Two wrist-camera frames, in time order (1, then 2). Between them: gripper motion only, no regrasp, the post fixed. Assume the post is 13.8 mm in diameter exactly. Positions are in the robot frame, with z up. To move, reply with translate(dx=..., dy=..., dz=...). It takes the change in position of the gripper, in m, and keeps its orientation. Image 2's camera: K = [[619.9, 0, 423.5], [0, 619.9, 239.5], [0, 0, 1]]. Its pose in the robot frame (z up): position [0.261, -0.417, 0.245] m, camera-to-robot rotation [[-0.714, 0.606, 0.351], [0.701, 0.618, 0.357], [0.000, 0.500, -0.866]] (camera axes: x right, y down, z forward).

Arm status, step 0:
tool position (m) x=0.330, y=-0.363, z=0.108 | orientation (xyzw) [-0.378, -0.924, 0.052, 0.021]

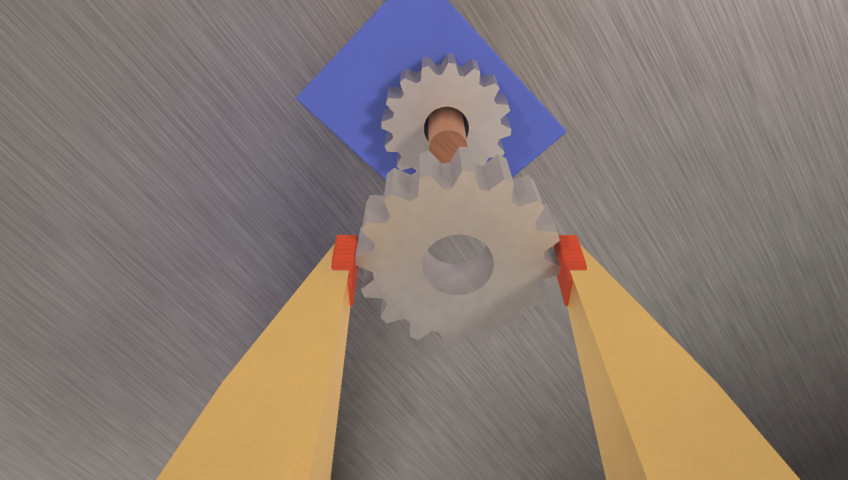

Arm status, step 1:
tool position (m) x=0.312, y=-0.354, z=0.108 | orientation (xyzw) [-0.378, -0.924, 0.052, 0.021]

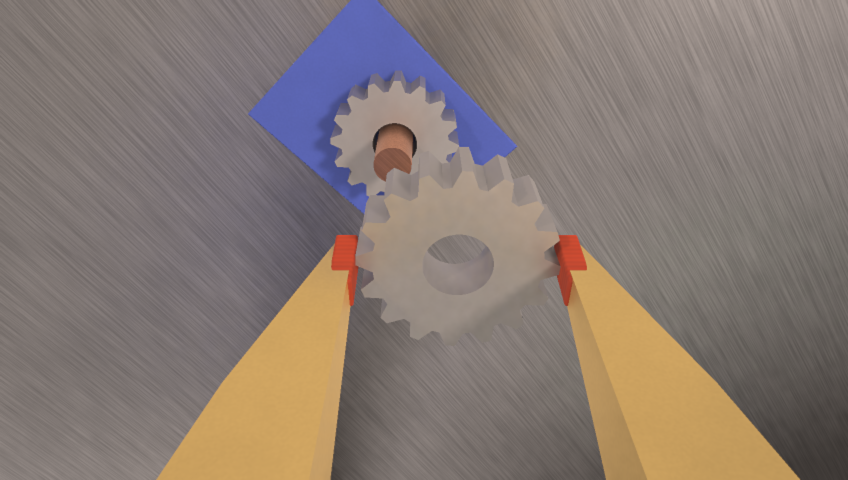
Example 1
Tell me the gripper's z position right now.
0.108
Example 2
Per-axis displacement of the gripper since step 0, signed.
x=-0.018, y=0.009, z=0.000
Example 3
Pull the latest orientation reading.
[-0.378, -0.924, 0.052, 0.021]
